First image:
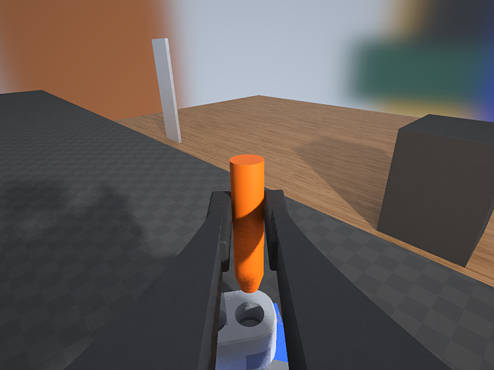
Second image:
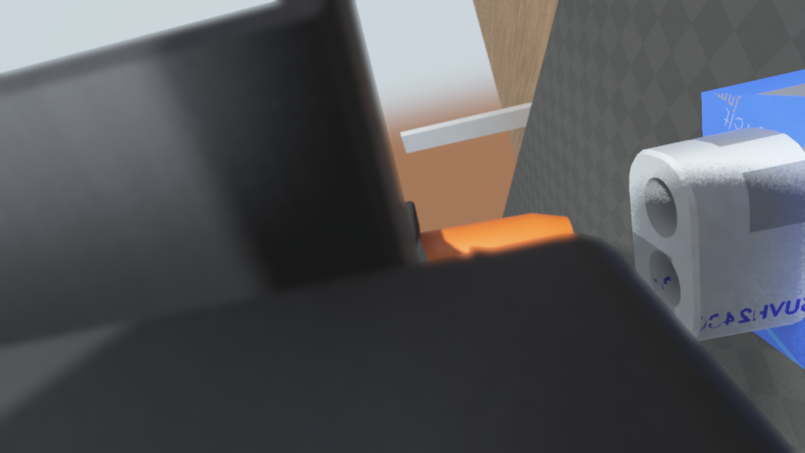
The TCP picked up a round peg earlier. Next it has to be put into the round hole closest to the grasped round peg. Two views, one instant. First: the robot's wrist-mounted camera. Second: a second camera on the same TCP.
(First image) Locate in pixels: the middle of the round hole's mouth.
(249, 313)

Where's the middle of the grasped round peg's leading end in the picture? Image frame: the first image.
(249, 286)

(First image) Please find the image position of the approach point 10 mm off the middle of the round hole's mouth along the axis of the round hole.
(249, 299)

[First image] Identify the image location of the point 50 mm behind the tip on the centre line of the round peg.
(247, 187)

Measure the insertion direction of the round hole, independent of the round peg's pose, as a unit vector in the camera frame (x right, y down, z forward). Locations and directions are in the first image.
[0.02, 0.90, 0.44]

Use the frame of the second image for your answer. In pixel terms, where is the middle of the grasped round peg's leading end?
(569, 234)

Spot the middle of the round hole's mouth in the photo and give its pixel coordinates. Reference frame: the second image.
(659, 207)

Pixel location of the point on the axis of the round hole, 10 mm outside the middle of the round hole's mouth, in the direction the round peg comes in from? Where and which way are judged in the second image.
(618, 216)

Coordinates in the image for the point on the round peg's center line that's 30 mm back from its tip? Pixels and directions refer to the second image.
(446, 254)

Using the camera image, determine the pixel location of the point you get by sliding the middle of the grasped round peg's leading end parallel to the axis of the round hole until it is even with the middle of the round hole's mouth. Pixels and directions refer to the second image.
(669, 213)

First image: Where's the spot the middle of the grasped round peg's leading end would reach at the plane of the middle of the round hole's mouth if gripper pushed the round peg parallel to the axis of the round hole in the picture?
(250, 320)

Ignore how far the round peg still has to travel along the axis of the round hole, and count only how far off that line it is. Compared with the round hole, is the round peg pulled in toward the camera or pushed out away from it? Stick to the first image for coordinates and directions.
Pulled in

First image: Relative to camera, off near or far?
Near

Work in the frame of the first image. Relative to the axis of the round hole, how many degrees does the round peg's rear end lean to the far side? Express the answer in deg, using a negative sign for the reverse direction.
+3

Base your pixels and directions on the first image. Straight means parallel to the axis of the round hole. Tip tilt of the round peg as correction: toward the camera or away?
As correction, the tip should be tilted 3° away from the camera.
